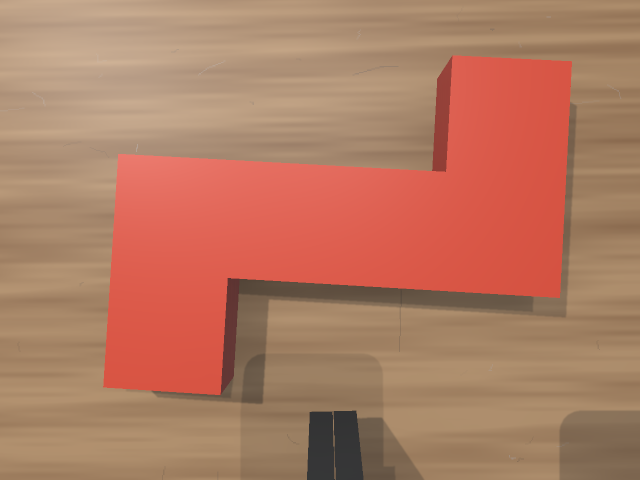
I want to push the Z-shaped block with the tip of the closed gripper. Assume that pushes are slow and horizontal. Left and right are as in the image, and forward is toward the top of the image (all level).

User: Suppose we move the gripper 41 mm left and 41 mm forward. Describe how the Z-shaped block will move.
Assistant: It slides, and turns clockwise by about 25° (seen from above).

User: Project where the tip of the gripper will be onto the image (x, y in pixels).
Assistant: (164, 260)

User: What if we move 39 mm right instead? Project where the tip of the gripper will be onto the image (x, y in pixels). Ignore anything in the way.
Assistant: (496, 433)

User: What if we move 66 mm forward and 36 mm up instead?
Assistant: (336, 109)
